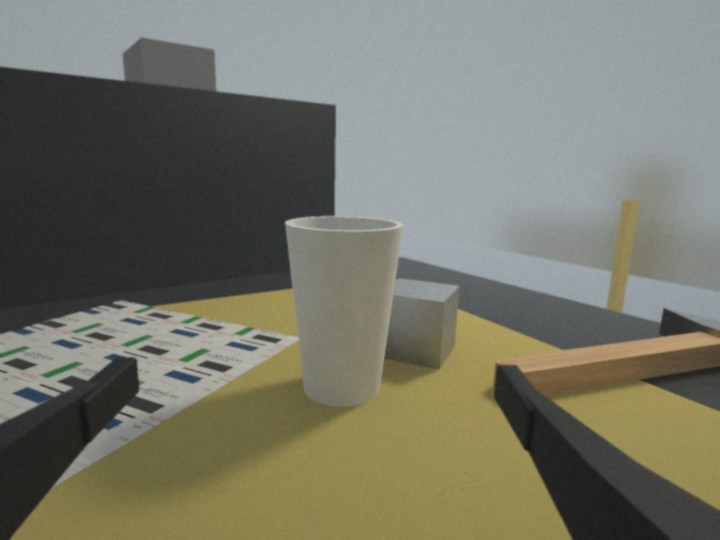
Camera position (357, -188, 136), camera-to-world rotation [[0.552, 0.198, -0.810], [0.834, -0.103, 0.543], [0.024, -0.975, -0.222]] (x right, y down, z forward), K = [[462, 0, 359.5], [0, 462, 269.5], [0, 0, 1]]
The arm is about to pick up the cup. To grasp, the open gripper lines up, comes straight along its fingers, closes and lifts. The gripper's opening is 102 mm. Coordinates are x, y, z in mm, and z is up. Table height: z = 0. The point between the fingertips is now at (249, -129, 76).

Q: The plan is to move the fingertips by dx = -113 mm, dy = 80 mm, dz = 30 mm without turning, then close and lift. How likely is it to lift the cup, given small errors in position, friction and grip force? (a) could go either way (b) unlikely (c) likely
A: a

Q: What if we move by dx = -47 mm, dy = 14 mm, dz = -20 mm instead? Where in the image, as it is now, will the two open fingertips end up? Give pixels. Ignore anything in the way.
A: (163, 369) and (421, 374)

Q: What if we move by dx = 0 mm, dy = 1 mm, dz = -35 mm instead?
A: (151, 479) and (486, 484)

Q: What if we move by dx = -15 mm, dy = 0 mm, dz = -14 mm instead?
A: (135, 398) and (454, 404)
